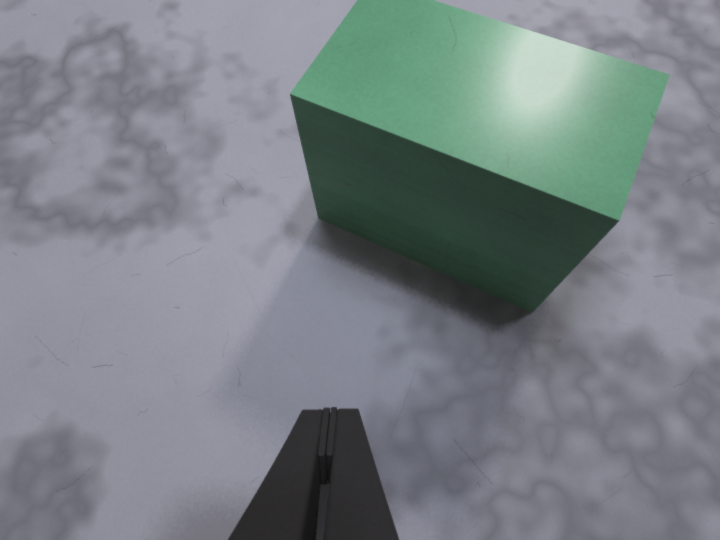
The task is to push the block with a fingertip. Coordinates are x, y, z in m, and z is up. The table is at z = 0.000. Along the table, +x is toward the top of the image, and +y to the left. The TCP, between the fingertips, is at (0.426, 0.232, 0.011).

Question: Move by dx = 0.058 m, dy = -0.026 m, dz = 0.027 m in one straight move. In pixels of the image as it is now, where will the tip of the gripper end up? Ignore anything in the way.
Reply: (444, 135)

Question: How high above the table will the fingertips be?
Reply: 0.038 m

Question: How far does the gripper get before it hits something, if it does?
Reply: About 0.050 m

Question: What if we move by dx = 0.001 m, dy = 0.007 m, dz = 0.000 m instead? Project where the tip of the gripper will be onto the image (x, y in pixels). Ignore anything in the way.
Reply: (299, 414)

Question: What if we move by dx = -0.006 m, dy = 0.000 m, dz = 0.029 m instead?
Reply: (315, 441)
